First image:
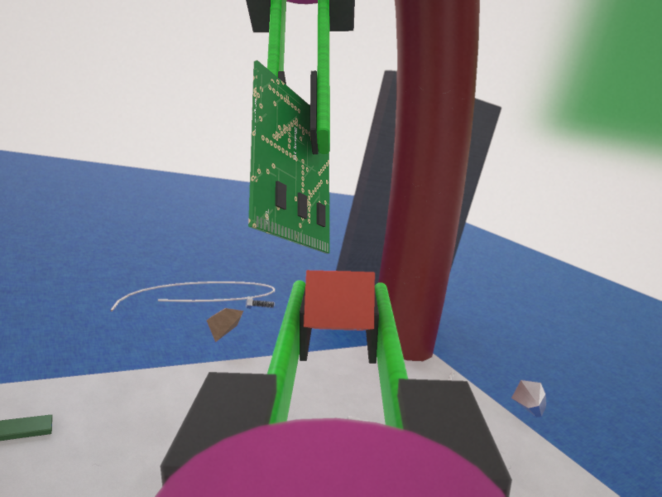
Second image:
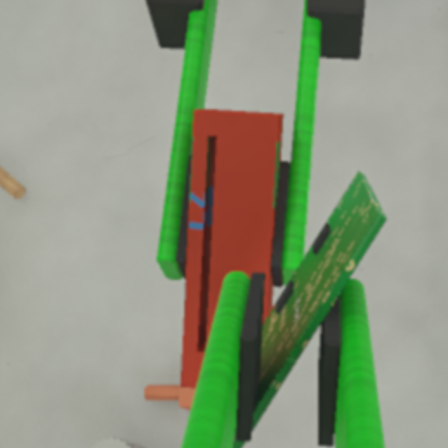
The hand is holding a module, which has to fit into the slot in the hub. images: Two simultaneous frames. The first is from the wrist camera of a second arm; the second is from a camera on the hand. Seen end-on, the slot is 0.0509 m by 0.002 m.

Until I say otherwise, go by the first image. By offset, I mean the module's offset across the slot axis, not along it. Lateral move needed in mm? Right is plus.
22.2 mm
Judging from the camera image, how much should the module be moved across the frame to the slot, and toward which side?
22.2 mm toward the right
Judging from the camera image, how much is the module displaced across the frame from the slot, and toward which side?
22.2 mm toward the left
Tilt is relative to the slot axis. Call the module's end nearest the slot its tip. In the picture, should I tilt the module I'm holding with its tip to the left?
Yes
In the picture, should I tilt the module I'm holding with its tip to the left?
Yes
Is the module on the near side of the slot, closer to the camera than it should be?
No
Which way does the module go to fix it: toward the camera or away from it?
Toward the camera, 2.6 mm.
